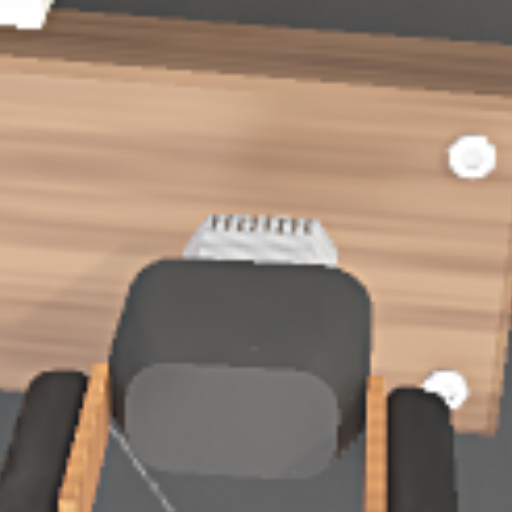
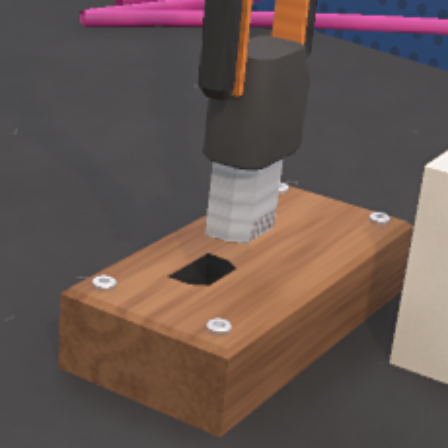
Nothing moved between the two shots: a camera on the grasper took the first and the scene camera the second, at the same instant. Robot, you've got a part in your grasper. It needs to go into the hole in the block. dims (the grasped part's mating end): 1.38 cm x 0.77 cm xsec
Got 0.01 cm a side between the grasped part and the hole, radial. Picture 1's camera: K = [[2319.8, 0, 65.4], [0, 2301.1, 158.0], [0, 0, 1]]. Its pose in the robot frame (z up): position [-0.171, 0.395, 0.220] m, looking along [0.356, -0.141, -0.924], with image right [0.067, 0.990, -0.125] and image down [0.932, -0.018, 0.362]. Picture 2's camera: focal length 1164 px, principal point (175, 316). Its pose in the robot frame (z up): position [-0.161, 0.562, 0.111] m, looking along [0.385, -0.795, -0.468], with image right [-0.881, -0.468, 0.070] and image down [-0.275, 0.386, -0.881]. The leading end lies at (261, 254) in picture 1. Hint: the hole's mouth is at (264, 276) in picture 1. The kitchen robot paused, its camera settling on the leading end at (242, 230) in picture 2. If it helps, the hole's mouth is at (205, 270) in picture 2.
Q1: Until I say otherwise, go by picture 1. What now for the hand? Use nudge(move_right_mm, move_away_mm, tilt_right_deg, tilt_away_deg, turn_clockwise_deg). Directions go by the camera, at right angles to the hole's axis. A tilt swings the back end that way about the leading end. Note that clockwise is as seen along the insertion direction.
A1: nudge(0.5, 6.7, 1, 0, 3)

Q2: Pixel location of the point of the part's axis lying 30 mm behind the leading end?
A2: (234, 403)

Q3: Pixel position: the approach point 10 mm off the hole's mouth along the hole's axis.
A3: (259, 320)

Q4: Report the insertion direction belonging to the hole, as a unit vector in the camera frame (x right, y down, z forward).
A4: [0.12, -0.36, 0.92]

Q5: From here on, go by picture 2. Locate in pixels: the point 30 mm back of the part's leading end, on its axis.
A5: (263, 66)

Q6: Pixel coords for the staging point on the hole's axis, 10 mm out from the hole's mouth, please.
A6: (210, 221)

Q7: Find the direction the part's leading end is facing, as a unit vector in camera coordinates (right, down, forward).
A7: [-0.09, 0.89, 0.45]

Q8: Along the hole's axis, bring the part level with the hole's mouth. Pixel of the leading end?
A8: (237, 281)

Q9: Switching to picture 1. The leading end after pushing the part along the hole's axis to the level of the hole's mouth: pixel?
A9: (266, 211)
